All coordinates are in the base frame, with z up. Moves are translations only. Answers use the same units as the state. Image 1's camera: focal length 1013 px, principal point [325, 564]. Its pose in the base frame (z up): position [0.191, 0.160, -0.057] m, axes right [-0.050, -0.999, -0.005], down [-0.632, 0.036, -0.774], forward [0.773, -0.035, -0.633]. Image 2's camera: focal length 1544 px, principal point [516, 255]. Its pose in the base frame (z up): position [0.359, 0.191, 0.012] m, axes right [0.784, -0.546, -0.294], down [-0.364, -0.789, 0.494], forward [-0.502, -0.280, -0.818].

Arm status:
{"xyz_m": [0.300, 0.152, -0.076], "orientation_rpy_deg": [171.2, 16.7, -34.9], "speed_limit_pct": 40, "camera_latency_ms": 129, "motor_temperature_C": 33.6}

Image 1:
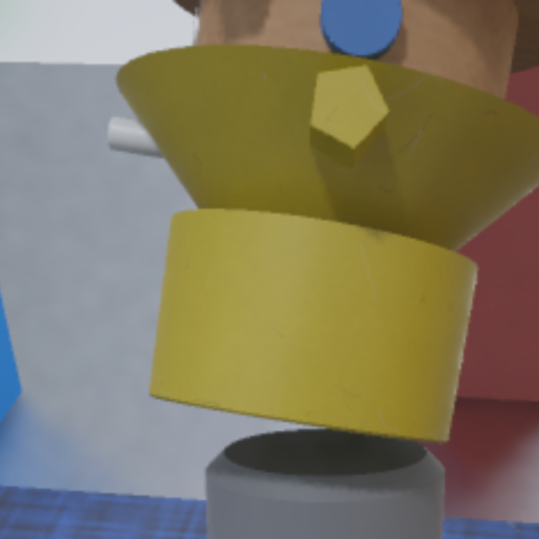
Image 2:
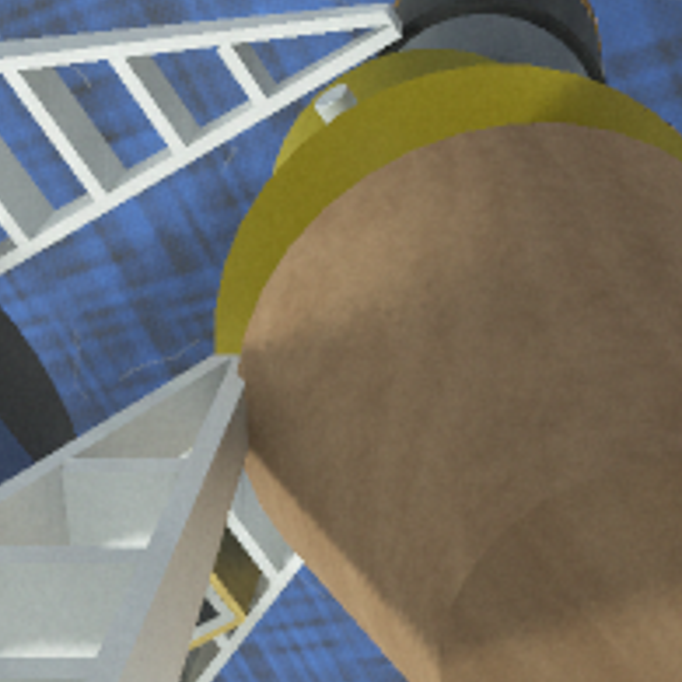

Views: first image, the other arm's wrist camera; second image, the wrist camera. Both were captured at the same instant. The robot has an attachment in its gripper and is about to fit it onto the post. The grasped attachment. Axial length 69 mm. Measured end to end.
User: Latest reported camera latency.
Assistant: 129 ms
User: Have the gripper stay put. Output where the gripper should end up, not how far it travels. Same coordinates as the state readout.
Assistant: [0.300, 0.152, -0.076]
